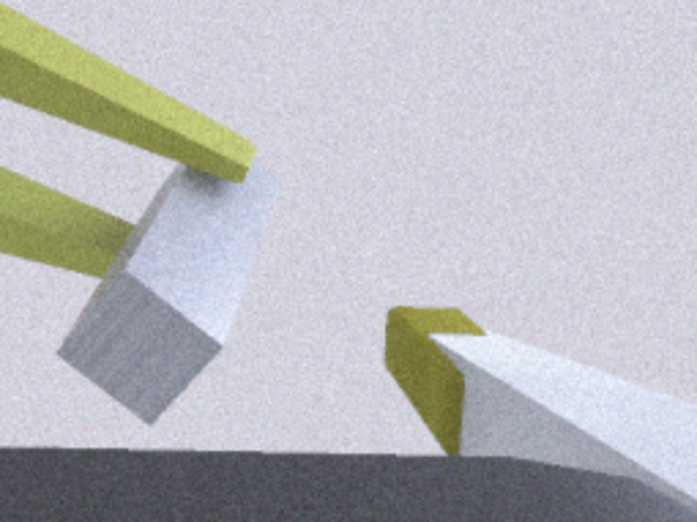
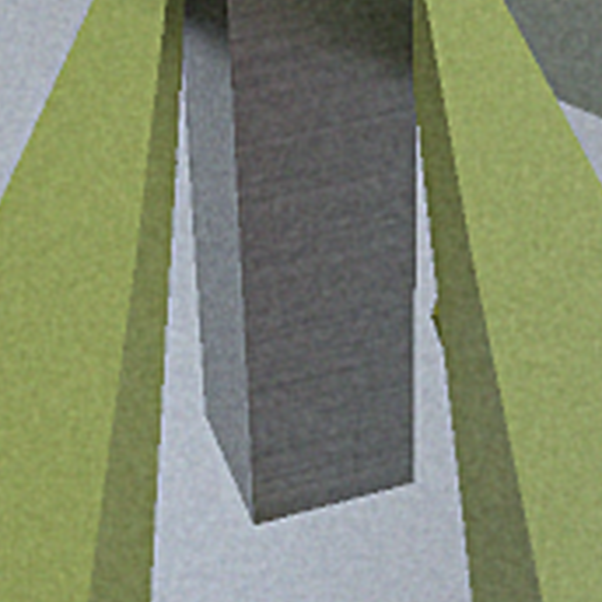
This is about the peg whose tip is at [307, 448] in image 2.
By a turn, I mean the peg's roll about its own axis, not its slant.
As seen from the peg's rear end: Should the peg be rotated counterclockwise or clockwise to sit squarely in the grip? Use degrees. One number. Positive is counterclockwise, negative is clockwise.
-18
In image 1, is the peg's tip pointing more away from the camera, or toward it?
Toward
